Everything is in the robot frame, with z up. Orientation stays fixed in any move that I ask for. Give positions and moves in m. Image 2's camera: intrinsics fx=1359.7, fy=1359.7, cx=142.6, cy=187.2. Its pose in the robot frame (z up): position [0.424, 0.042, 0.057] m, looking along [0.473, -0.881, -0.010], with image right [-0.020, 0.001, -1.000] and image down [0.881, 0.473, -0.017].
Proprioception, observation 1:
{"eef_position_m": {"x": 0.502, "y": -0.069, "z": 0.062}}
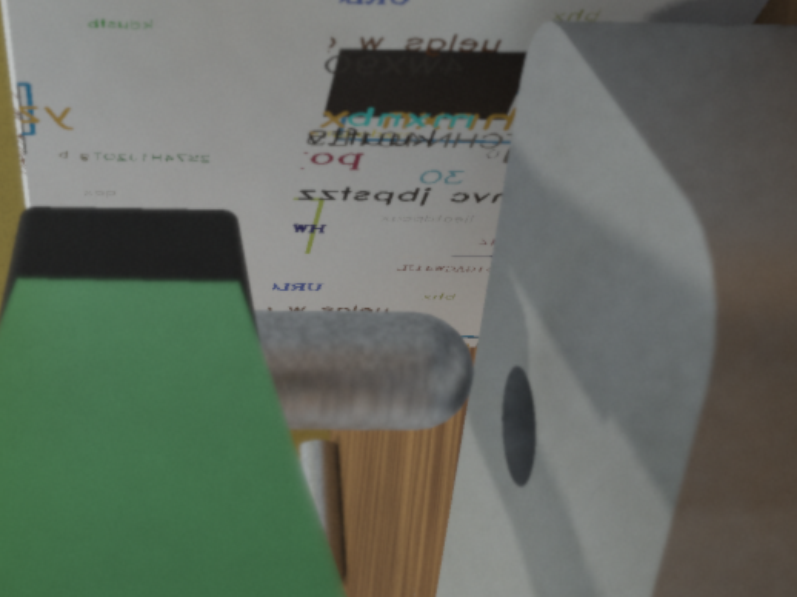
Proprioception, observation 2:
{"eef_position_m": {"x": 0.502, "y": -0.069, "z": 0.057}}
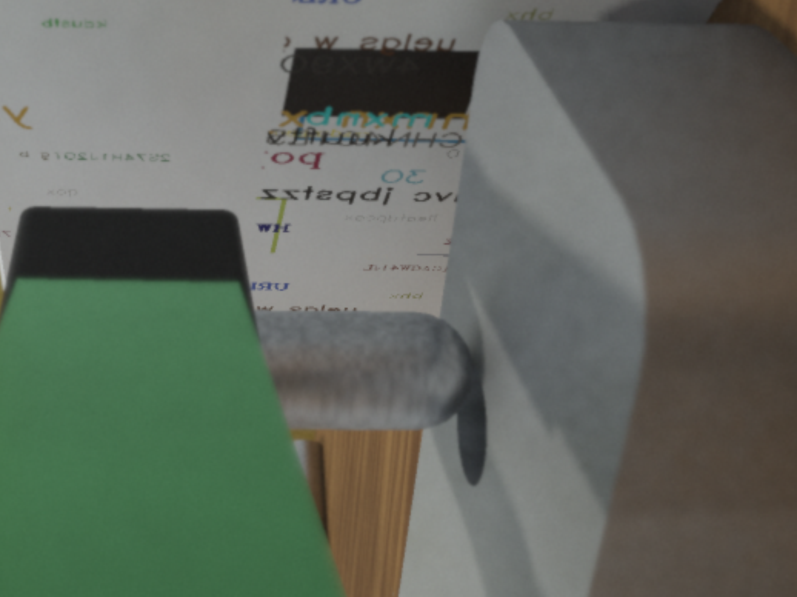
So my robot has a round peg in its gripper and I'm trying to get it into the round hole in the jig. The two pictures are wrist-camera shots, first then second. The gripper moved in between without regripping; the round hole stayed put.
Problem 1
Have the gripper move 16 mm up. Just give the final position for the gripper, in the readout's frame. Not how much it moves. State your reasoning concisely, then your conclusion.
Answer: Now at {"x": 0.502, "y": -0.069, "z": 0.057}
Move by {"x": 0.000, "y": 0.000, "z": 0.016}
x: 0.502 + 0.000 = 0.502
y: -0.069 + 0.000 = -0.069
z: 0.057 + 0.016 = 0.073
Answer: {"x": 0.502, "y": -0.069, "z": 0.073}
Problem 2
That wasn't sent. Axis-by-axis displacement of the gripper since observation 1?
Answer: {"x": 0.000, "y": 0.000, "z": -0.005}
